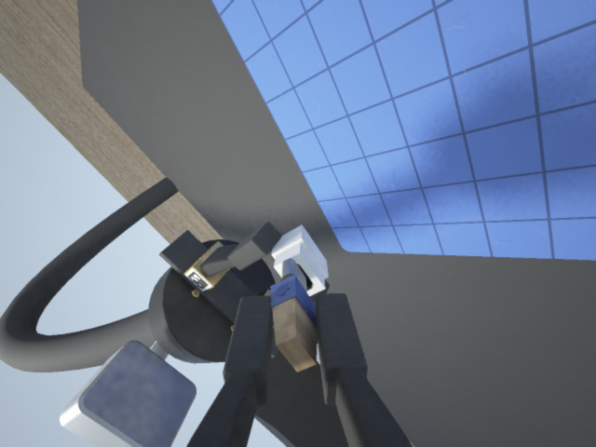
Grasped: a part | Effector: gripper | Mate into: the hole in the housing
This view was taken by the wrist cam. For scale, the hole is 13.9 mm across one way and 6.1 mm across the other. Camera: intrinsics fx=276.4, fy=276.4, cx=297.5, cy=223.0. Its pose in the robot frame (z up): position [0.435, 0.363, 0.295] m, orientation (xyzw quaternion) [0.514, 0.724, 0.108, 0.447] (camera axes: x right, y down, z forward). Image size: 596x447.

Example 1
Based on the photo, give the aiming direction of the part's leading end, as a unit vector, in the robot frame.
[0.44, -0.48, -0.76]
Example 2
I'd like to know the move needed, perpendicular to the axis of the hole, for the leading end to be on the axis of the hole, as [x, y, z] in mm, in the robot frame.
[3.2, 3.2, 0.1]
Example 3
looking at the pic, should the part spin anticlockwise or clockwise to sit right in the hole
anticlockwise
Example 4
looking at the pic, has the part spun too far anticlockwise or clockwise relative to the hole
clockwise
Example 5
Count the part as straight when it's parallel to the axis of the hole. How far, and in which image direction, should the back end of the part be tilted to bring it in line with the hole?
4° to the left
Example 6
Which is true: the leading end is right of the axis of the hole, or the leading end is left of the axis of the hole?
left
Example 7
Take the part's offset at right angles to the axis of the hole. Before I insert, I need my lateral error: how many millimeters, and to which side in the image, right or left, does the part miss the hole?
2.6 mm, left
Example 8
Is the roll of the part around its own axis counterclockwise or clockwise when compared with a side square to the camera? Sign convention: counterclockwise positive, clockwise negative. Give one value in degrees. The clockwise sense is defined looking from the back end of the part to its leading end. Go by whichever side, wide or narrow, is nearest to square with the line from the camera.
28
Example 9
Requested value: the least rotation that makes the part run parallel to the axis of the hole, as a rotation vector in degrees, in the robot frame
[3, 1, 1]
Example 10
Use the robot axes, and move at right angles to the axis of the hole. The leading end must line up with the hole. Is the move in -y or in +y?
+y
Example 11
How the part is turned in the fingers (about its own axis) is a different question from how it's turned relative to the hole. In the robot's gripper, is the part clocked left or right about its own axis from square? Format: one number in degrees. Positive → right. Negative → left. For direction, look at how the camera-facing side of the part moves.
-28
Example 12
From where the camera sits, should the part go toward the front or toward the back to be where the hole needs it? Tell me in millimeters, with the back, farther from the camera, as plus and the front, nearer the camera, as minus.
+3.7 mm
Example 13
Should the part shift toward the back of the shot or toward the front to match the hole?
Toward the back
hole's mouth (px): (299, 277)
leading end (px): (294, 270)
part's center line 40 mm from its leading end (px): (296, 348)
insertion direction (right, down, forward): [0.03, -0.40, 0.92]
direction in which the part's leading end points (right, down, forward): [-0.03, -0.40, 0.92]
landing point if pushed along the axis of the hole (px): (294, 270)
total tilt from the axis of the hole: 4°
